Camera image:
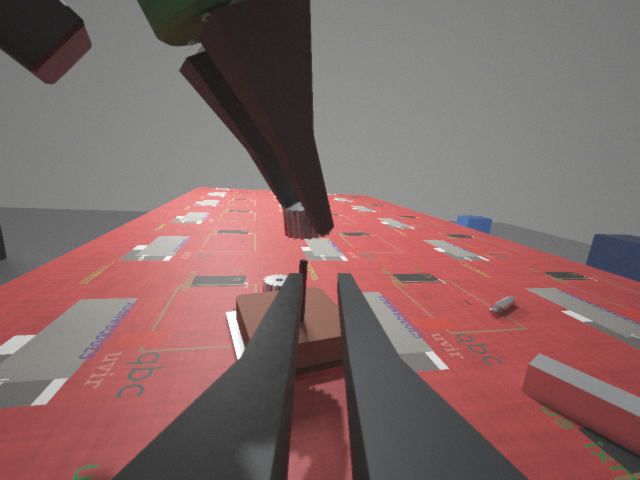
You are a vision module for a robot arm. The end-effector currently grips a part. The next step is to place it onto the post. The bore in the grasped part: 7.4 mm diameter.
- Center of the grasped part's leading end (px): (308, 232)
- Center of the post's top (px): (303, 260)
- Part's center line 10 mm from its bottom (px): (307, 217)
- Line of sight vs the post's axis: 72°
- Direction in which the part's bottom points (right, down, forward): [0.05, 0.95, 0.31]
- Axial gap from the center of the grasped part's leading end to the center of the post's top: 19 mm
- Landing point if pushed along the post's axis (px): (306, 261)
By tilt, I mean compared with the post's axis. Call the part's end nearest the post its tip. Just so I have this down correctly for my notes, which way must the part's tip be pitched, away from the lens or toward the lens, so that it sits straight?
Toward
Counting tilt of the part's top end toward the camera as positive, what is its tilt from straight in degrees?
4°
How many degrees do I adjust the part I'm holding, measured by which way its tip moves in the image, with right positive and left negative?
-7°
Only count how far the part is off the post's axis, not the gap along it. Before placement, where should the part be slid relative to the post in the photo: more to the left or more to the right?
It should be slid more to the left.
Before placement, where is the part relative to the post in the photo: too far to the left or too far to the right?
It's too far to the right.
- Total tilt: 8°
